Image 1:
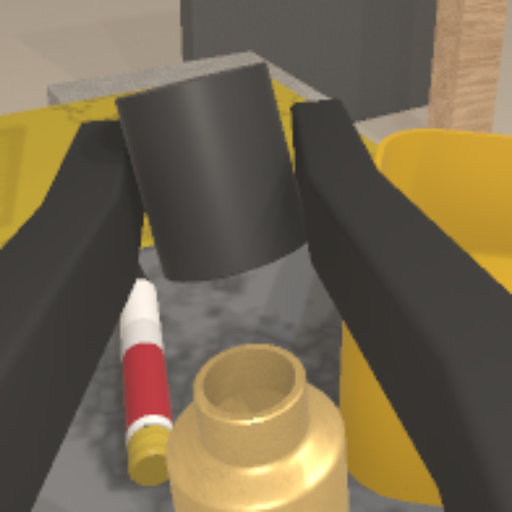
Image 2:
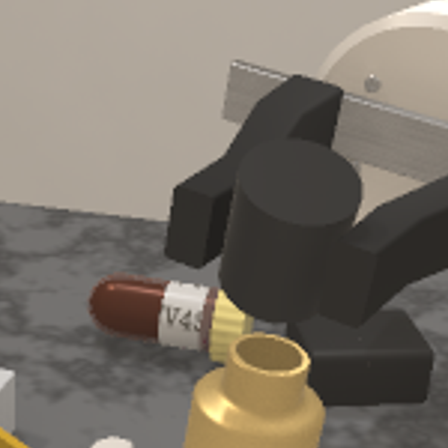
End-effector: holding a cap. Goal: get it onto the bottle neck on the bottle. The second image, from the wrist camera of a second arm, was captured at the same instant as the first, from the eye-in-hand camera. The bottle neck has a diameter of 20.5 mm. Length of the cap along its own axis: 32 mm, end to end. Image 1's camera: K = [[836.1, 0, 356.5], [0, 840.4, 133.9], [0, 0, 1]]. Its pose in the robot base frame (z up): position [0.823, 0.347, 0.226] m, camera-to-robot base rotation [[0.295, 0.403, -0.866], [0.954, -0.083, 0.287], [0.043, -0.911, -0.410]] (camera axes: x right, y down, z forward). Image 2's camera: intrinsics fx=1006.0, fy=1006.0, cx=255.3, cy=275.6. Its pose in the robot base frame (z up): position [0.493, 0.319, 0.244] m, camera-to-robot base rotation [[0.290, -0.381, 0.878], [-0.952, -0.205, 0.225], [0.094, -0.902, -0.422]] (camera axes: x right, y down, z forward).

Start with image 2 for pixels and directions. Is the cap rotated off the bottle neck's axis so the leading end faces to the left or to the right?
left

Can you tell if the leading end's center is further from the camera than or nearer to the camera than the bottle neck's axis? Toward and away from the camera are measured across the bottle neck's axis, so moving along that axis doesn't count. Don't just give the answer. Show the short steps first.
Image 2: leading end at x=275, y=280, bottle neck at x=269, y=353
Image 1: leading end at x=237, y=254, bottle neck at x=249, y=379
Let g be the gap along the axis, d the offset away from image 2's camera, and s the offset to the right in image 2
s ≈ -2.3 mm
In image 2 it looks 16.8 mm out along the axis: 0.87 g + 0.49 d = 16.8
In image 1 it looks 21.3 mm out along the axis: 0.75 g - 0.64 d - 0.19 s = 21.3
Solving: g = 22.7 mm, d = -6.0 mm
Answer: nearer

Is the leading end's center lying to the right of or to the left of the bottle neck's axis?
left

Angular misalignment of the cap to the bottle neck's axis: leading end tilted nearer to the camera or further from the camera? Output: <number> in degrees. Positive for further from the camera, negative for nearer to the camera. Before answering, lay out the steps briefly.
If it were straight, the cap would be seen about 64° from end-on
It's seen about 43° from end-on
Its rear end leans 64 - 43 = 21° nearer to the camera, so its leading end points further from the camera
Answer: 21
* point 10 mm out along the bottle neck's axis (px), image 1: x=244, y=336
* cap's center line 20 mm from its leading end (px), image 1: x=208, y=145
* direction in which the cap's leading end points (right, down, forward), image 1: [0.23, 0.96, 0.13]
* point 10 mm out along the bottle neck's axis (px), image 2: x=276, y=318
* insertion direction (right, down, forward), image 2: [-0.17, 0.89, 0.43]
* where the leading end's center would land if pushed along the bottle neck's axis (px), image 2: x=257, y=364
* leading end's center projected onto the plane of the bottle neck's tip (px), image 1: x=249, y=355

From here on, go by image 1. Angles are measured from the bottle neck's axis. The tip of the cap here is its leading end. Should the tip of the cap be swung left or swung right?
It should be swung left.

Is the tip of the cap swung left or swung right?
It's swung right.
